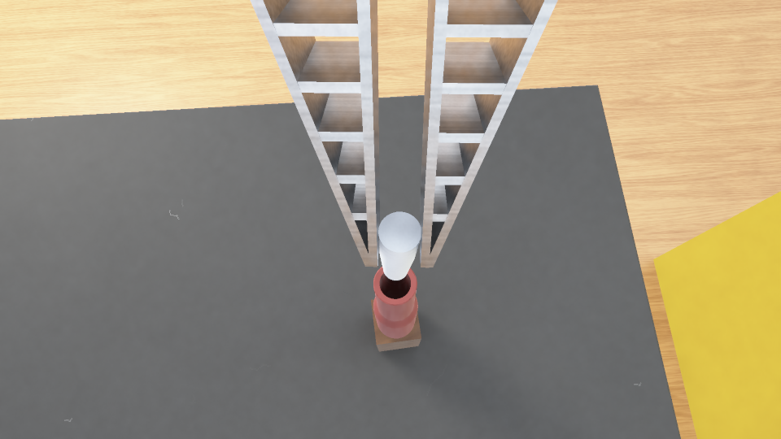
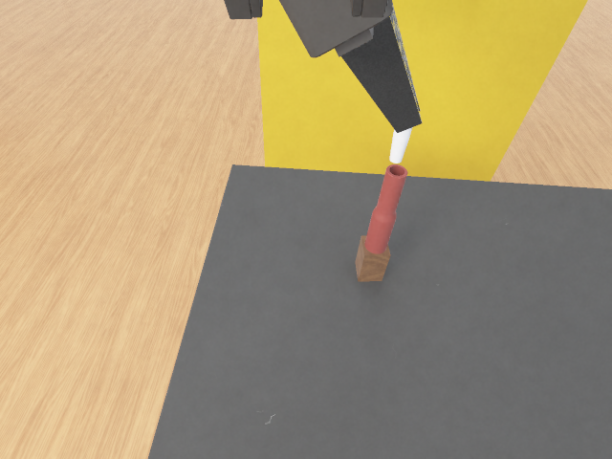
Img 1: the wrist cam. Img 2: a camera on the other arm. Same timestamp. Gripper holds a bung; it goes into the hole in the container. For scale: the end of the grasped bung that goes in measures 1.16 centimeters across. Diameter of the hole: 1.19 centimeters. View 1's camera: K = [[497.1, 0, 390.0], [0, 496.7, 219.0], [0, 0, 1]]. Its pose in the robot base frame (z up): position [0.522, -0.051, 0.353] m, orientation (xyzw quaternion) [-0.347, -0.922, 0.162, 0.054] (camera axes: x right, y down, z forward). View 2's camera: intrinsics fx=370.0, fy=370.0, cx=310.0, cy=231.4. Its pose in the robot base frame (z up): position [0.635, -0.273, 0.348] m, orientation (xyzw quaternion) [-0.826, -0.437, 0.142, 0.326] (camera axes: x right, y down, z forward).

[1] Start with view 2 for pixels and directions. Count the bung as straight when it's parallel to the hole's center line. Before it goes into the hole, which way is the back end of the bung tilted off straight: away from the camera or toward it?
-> The back end is tilted 2° away from the camera.

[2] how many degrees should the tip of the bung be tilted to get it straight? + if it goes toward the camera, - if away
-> -2°

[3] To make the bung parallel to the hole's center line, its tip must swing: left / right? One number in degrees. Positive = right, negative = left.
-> -1

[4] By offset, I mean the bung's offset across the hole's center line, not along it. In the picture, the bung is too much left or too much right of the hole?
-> Too much left

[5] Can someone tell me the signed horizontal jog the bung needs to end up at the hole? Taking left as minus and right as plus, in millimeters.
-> +3.4 mm
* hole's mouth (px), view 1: [395, 283]
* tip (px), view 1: [395, 268]
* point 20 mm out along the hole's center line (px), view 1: [395, 270]
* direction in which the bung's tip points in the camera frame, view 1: [-0.02, 0.35, 0.94]
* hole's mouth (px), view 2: [397, 170]
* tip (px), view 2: [395, 159]
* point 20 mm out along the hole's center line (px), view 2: [403, 149]
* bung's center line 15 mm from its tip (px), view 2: [399, 142]
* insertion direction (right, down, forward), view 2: [-0.05, 0.66, 0.75]
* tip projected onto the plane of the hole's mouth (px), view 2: [392, 170]
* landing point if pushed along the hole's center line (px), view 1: [395, 274]

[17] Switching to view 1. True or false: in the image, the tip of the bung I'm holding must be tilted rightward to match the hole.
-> True
